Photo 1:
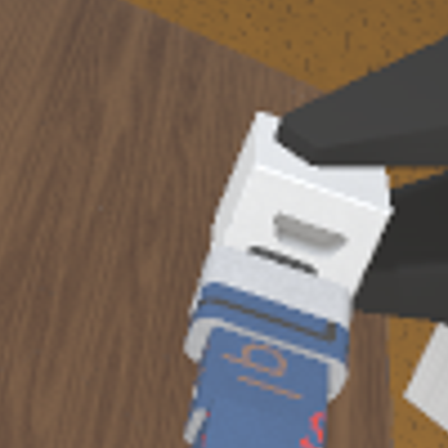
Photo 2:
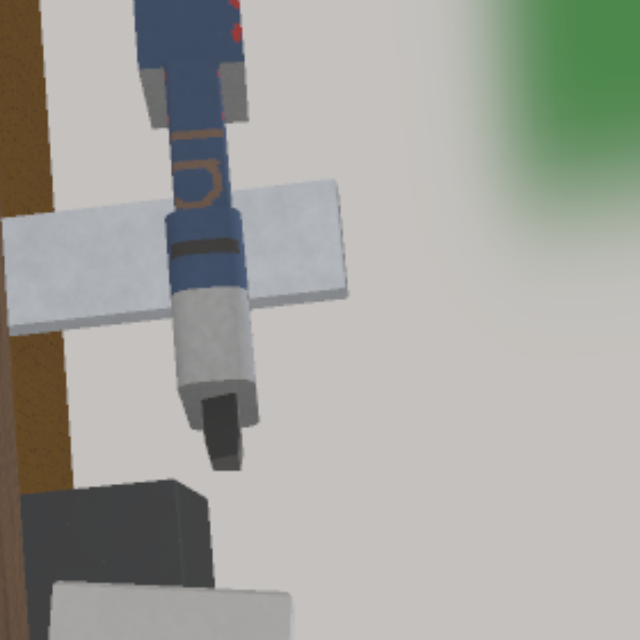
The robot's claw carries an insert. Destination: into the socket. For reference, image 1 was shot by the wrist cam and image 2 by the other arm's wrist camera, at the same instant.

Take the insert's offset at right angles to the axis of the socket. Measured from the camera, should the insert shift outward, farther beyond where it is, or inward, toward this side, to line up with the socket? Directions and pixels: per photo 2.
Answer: Inward
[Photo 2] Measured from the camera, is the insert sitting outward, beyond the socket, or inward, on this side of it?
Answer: Outward
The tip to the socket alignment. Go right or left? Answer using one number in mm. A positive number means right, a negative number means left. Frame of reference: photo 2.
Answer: -1.3
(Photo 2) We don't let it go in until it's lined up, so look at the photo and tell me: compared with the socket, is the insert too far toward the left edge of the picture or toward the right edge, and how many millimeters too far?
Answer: Toward the right edge, 1.3 mm
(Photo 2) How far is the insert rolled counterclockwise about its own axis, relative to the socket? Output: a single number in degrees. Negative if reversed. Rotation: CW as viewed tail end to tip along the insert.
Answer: 0.9
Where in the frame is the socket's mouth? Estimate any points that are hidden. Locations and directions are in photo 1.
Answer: [307, 238]
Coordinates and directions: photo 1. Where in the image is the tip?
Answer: [280, 262]
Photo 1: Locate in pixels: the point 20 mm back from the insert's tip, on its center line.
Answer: [266, 356]
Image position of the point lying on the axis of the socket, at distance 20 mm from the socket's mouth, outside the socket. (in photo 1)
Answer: [308, 307]
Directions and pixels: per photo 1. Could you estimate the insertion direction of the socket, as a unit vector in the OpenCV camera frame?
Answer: [-0.01, -0.37, 0.93]
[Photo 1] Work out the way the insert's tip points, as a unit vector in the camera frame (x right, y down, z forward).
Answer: [0.06, -0.48, 0.88]
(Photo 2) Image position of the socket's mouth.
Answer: [203, 595]
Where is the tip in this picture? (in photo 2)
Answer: [225, 464]
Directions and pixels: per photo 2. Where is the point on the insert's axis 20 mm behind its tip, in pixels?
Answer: [208, 253]
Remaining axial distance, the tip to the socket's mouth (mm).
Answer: 12.2 mm
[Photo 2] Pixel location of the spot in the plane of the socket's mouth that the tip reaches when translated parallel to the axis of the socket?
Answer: [217, 598]
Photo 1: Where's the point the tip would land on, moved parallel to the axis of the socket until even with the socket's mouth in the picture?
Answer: [281, 222]
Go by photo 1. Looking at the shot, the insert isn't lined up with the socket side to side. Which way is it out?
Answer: Left
